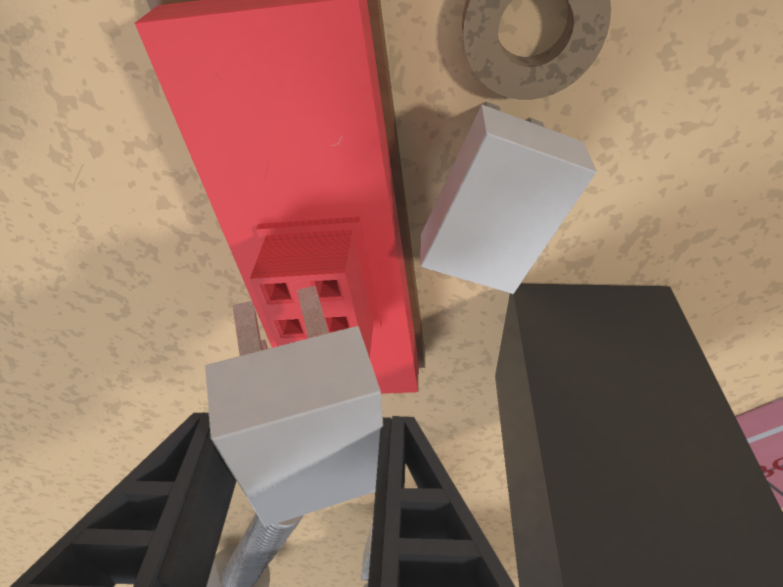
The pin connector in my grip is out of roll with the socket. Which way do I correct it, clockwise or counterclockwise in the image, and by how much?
Counterclockwise, by 5°.

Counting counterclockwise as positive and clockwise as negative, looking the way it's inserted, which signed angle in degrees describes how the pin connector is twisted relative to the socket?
-5°

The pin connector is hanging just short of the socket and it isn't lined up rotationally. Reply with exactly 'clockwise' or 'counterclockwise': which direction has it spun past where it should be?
clockwise

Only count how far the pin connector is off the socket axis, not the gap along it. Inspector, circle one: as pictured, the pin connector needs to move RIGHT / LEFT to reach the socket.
Right

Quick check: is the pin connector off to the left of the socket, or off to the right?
It's off to the left.

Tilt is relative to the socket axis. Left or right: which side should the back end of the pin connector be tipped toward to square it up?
Left

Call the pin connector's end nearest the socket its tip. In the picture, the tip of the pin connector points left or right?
left

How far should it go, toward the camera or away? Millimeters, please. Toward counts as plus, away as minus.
-12.7 mm

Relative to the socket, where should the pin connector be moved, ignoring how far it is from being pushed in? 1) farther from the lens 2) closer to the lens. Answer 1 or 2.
1
